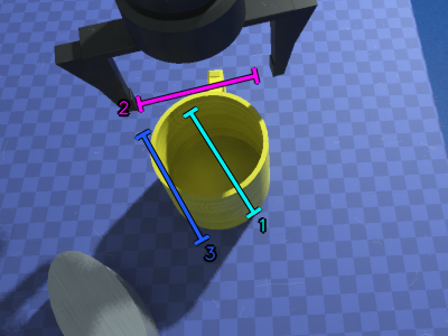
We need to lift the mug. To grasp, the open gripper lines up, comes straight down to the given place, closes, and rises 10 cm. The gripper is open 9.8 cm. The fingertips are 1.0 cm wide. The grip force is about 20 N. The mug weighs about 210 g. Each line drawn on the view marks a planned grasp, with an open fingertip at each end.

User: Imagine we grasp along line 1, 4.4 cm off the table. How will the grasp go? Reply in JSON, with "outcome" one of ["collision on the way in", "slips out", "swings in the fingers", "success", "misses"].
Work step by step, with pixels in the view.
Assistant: Open fingertips: (190, 112) and (253, 212)
Way in: clear.
The fingers overlap it by 3.3 cm from their tips.
Width at the pads: 8.2 cm
Once gripped, the pads press on it head-on.
Weight: about 210 g
Center of mass: (216, 158), 0.4 cm horizontally from the middle of where it's gripped
The pads can hold that.
Answer: {"outcome": "success"}
